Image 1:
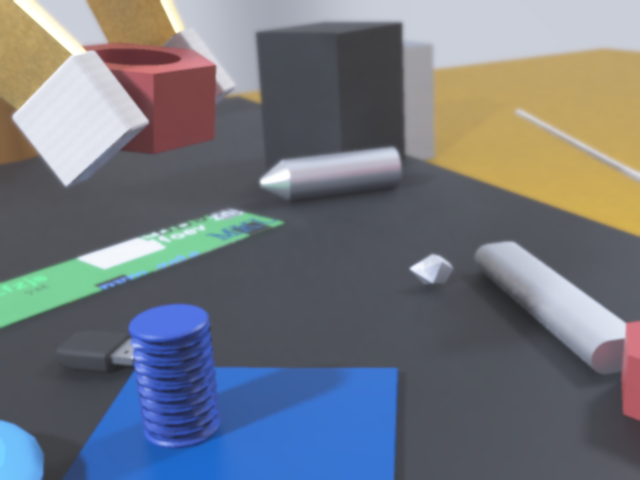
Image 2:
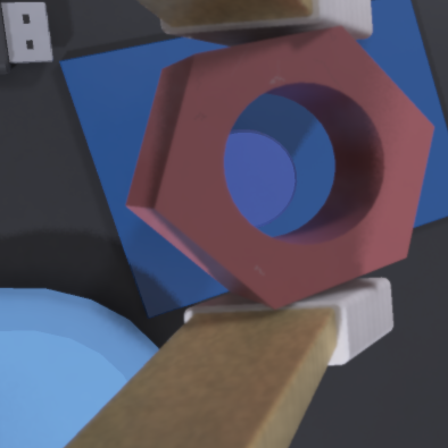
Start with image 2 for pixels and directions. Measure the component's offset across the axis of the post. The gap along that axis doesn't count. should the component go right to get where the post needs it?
yes

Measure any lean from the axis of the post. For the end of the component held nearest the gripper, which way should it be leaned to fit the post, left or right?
left

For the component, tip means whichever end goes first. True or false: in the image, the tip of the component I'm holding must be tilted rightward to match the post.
True

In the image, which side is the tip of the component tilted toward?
Left

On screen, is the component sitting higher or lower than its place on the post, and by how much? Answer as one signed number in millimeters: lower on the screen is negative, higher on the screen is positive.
+2 mm

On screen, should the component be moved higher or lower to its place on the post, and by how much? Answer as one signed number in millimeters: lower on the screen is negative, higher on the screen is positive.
-2 mm

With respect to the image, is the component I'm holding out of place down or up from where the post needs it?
up
